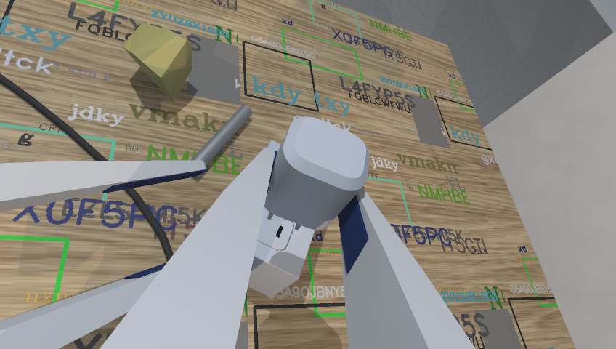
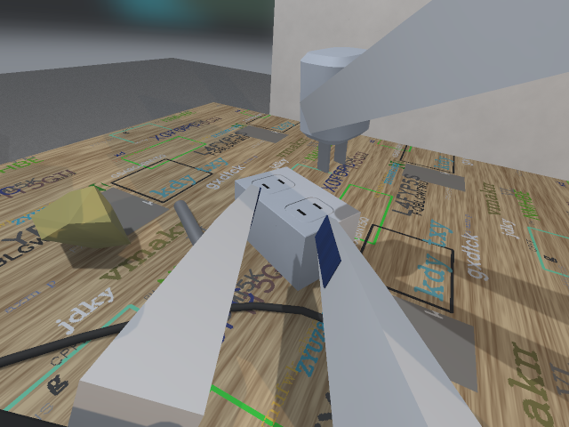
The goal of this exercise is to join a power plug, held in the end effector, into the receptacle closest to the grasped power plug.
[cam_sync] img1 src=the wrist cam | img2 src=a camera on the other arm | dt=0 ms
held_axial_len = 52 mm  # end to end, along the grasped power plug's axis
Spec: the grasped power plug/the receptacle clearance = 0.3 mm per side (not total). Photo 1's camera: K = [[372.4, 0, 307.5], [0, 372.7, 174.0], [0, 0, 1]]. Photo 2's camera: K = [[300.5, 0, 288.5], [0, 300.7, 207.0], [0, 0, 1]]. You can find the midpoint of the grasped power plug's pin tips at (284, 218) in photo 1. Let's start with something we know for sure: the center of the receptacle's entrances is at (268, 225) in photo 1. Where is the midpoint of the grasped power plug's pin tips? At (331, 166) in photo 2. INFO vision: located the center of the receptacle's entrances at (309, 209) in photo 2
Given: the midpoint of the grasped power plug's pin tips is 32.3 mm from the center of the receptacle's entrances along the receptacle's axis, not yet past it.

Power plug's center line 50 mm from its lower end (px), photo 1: (329, 150)
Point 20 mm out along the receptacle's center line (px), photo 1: (283, 210)
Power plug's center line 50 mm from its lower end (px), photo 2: (340, 57)
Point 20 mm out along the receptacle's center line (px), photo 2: (313, 178)
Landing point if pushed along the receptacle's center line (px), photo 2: (322, 219)
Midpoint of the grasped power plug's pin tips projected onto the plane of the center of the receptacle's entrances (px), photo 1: (259, 244)
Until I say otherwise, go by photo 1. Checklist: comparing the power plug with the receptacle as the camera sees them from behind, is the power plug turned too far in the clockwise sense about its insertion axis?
No
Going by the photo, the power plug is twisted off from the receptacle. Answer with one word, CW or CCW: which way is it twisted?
CCW
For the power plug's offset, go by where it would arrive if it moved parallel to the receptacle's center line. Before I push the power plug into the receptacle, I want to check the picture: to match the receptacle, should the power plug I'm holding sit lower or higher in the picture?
higher
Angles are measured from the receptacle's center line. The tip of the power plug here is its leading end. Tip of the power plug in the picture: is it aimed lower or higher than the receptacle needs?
lower
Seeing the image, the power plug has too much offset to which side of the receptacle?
The left
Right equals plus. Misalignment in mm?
-4.5 mm
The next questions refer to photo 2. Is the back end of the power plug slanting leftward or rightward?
It slants leftward.
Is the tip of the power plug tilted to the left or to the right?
The tip is tilted to the right.
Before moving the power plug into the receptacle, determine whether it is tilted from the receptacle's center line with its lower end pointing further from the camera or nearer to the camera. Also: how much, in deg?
Further, 3°
